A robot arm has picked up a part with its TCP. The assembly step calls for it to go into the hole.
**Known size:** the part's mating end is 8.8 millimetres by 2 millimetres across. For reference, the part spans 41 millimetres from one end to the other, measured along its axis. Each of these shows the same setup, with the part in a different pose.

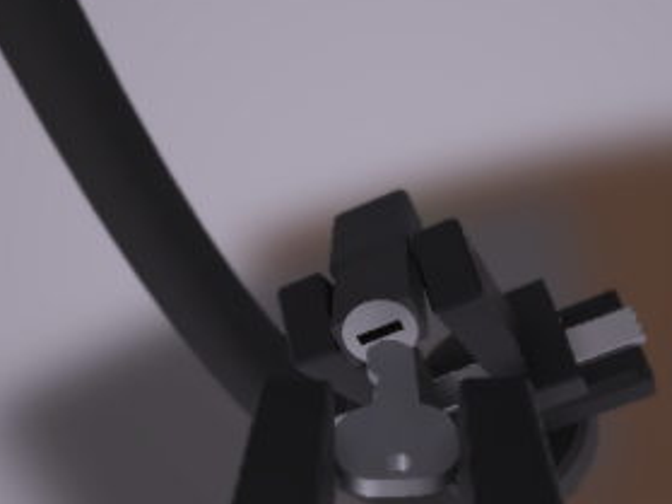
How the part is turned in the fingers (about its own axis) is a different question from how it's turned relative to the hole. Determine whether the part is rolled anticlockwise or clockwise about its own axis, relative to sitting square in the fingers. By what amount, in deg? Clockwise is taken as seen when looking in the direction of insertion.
0 degrees
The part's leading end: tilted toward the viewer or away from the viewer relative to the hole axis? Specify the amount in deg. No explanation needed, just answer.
Away, 4 degrees
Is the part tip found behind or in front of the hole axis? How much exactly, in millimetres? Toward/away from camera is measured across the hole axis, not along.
In front, 0.2 mm

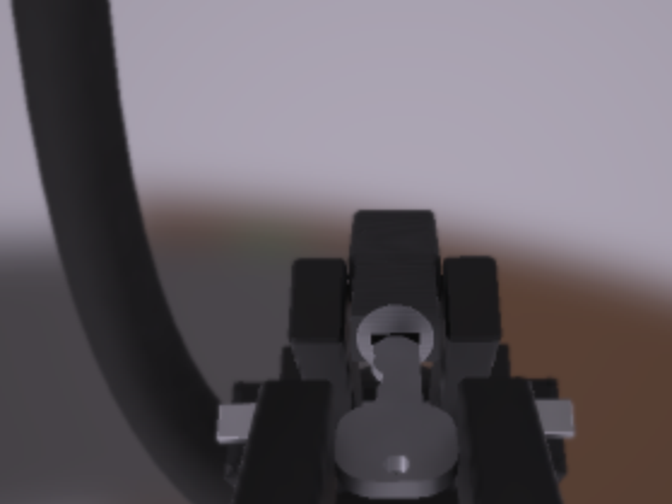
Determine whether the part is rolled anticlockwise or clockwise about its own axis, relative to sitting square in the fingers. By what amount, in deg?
0 degrees
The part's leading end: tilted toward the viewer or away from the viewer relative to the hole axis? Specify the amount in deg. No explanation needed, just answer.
0 degrees
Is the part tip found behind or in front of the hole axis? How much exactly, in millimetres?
0.0 mm

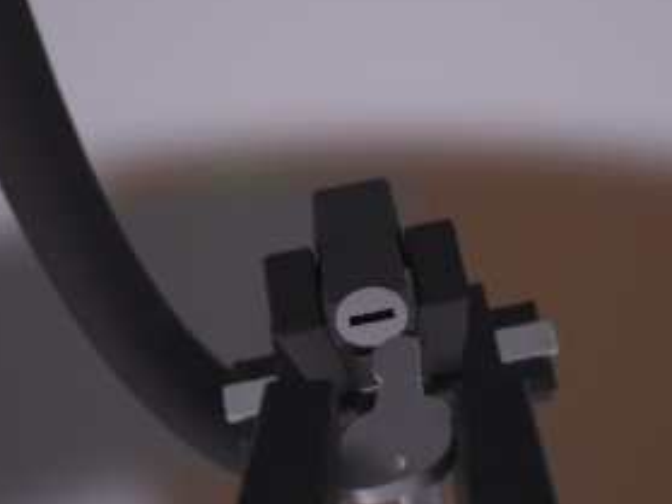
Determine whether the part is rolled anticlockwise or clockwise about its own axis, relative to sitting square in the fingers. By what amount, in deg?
Anticlockwise, 21 degrees
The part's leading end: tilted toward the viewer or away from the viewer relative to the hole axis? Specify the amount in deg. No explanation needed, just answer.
Away, 6 degrees
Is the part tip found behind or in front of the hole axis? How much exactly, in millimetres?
In front, 2.2 mm
